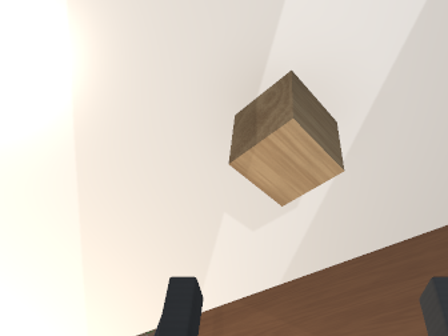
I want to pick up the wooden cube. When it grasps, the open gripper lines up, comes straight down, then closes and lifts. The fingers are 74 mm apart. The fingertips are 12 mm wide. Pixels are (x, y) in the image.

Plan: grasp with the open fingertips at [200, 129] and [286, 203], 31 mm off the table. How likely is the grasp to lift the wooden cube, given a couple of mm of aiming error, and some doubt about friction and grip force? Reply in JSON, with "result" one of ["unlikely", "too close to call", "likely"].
{"result": "too close to call"}
